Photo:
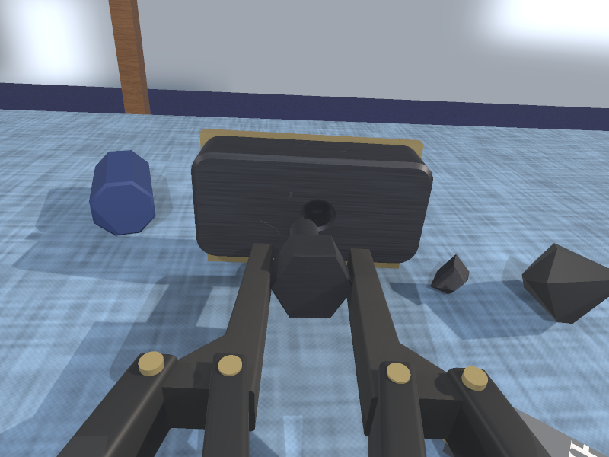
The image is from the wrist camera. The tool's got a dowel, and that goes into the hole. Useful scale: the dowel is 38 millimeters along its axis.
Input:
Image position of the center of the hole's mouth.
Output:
(317, 215)
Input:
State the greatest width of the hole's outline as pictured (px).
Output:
30
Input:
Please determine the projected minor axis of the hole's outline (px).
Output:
26
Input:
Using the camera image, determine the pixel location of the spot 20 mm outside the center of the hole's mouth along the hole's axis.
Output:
(320, 245)
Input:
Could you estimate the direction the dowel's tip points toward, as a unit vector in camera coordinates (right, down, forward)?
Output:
[-0.06, -0.39, 0.92]
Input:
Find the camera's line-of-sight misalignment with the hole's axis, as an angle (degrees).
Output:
28
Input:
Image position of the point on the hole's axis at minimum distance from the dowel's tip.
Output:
(317, 218)
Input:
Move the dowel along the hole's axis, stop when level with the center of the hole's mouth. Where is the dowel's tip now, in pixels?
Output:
(303, 228)
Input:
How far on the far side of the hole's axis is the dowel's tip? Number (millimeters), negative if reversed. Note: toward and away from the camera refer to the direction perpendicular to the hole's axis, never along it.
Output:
4.8
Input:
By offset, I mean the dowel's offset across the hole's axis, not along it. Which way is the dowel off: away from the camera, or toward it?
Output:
away
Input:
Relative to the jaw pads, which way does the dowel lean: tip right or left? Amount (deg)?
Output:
4 degrees left
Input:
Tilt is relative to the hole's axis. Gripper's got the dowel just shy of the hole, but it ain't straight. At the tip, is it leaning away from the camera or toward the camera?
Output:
Away
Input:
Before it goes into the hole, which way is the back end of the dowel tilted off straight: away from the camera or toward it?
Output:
The back end is tilted 5° toward the camera.
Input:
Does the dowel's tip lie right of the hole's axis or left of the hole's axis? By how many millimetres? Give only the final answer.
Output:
5.3 mm left
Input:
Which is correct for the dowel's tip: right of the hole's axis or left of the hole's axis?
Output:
left
